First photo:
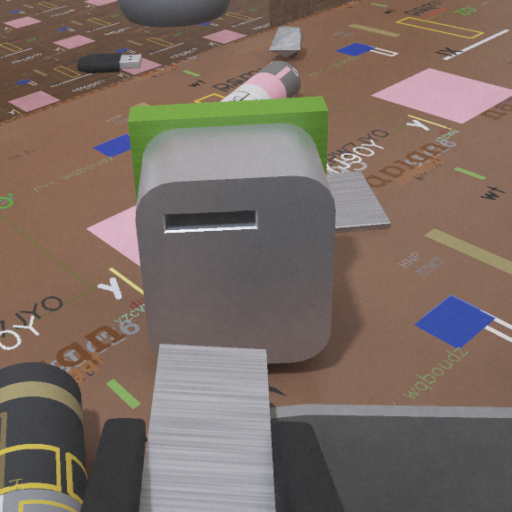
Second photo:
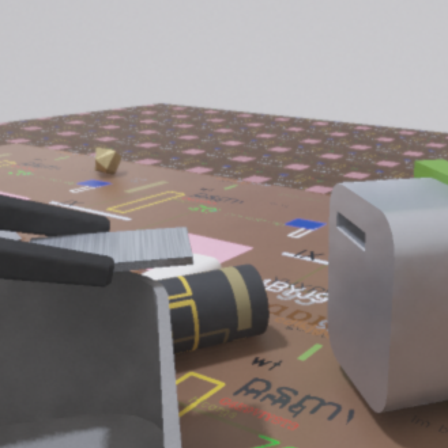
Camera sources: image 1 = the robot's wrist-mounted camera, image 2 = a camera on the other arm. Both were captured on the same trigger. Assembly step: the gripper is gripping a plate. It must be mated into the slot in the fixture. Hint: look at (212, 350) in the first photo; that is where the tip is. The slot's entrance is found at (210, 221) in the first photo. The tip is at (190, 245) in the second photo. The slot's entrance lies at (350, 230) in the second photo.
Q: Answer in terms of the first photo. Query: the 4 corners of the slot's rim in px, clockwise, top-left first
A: (164, 215), (255, 211), (255, 227), (165, 231)
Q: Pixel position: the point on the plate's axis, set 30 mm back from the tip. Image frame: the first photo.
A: (207, 488)
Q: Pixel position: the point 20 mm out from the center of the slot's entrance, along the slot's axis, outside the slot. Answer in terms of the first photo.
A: (212, 270)
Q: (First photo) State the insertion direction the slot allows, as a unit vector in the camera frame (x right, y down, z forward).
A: [0.02, -0.47, 0.88]
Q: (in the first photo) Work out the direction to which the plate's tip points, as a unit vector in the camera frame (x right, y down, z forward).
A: [0.07, -0.48, 0.88]
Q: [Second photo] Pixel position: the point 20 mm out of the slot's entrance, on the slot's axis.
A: (281, 236)
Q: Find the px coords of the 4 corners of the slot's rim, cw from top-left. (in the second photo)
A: (337, 212), (364, 233), (364, 249), (336, 226)
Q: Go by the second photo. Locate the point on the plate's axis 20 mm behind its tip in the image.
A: (109, 251)
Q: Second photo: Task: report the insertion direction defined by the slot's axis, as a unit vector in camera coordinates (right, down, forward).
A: [0.94, -0.10, 0.33]
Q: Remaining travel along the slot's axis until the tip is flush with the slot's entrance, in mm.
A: 45 mm
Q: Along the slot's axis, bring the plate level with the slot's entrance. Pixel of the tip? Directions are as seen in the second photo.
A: (349, 231)
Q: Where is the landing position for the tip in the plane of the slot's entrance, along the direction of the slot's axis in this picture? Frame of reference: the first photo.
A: (207, 223)
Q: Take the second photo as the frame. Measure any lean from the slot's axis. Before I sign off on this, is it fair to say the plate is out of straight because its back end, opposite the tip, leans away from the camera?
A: Yes
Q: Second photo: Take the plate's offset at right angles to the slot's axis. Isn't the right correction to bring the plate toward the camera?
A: Yes
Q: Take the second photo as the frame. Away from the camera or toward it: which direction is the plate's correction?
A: Toward the camera.
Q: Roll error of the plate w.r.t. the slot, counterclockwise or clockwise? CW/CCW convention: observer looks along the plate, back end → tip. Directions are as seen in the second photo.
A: clockwise
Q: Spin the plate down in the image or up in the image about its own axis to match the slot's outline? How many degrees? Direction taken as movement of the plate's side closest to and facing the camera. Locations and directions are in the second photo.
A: up, 4°
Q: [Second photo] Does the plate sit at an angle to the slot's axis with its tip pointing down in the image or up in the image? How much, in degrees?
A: down, 1°
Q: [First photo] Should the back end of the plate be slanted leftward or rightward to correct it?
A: It should be slanted rightward.
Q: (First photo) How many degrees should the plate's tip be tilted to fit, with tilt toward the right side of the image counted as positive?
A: -3°
